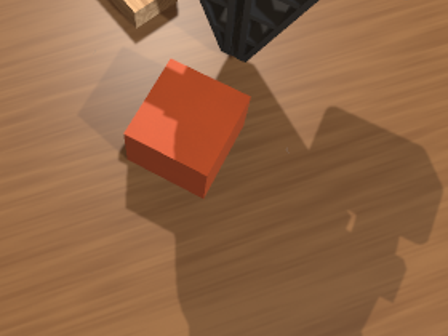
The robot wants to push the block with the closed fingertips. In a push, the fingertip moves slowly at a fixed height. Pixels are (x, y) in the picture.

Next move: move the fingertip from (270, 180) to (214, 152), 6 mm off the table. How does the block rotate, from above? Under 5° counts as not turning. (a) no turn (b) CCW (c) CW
a
